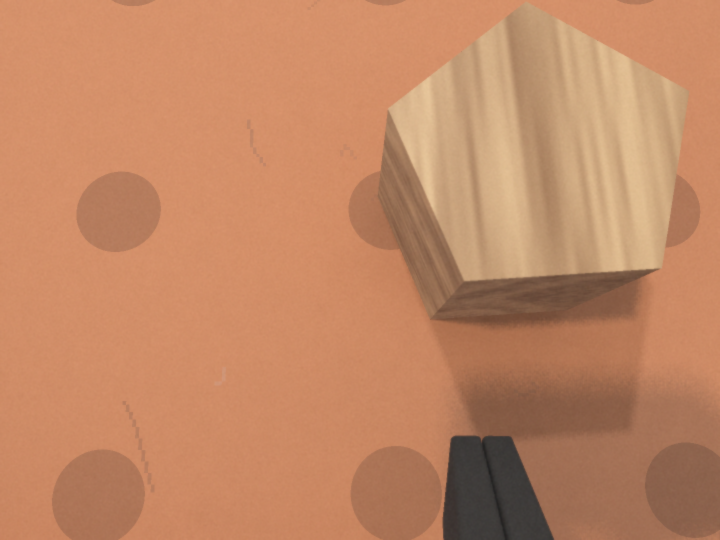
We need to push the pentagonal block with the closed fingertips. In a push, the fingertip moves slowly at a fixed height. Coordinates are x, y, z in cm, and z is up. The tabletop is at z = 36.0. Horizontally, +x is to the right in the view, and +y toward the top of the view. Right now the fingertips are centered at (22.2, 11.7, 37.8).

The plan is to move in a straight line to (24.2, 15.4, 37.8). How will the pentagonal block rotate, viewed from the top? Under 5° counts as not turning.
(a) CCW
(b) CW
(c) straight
a
